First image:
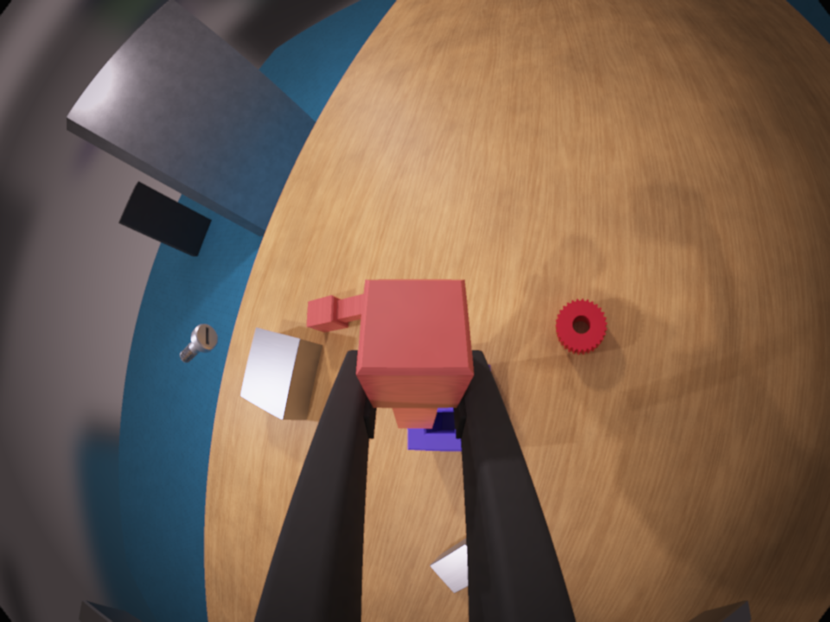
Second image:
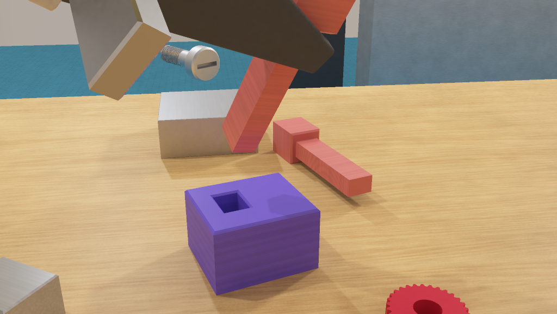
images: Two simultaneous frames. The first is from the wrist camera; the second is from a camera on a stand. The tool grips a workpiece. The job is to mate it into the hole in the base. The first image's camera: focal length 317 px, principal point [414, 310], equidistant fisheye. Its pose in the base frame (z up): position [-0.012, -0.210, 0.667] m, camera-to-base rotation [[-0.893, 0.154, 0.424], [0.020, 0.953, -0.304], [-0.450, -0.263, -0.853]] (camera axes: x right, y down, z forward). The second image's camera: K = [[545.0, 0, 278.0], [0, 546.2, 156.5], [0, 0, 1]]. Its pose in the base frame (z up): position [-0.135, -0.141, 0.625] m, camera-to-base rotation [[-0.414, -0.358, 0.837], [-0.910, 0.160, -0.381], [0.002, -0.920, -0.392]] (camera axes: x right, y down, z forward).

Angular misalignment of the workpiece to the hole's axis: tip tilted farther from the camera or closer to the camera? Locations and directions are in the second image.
Farther
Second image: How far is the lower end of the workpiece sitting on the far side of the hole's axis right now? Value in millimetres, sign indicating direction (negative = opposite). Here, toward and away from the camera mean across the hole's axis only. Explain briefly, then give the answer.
The second image: tip at [237, 139], hole at [231, 201]
The first image: tip at [414, 417], hole at [439, 422]
Let g be the gap along the axis, d the offset away from the second image's camera, and s the offset to the right in the second image
s ≈ 3.4 mm
In the second image it looks 23.1 mm out along the axis: 0.89 g + 0.46 d = 23.1
In the first image it looks 9.5 mm out along the axis: 0.39 g + 0.83 d - 0.41 s = 9.5
Solving: g = 25.3 mm, d = 1.2 mm
Answer: +1.2
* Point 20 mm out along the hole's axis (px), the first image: [421, 425]
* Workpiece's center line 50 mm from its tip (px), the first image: [414, 379]
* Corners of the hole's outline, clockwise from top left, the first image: [424, 412], [453, 411], [454, 433], [425, 433]
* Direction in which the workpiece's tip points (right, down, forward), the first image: [0.00, 0.51, 0.86]
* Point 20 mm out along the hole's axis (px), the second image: [229, 154]
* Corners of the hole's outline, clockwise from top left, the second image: [212, 195], [237, 190], [250, 206], [224, 212]
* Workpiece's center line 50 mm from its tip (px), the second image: [291, 31]
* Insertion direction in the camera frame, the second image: [0.00, 0.92, 0.39]
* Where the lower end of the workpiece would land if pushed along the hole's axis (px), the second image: [239, 199]
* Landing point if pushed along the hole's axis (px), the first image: [438, 415]
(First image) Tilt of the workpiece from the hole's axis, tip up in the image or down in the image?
Down
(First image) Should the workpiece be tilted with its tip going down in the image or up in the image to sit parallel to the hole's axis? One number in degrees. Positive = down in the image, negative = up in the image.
-11
